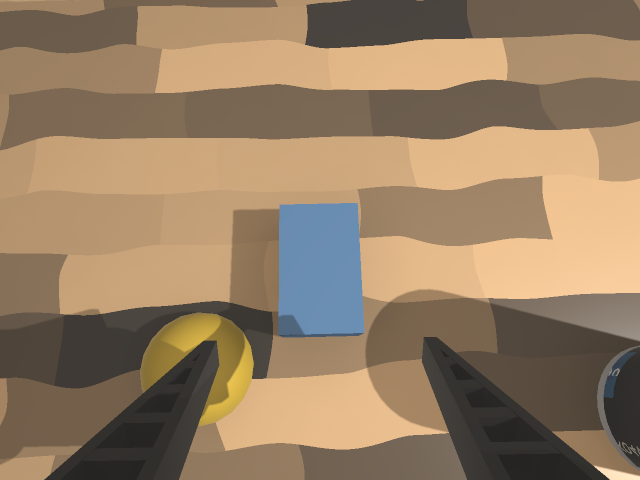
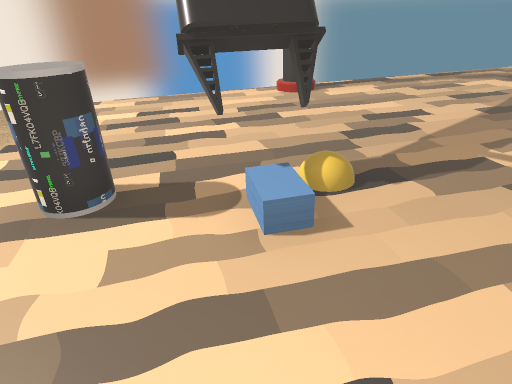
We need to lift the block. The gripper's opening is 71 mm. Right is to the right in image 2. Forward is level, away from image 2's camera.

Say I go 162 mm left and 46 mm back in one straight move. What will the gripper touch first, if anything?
The can
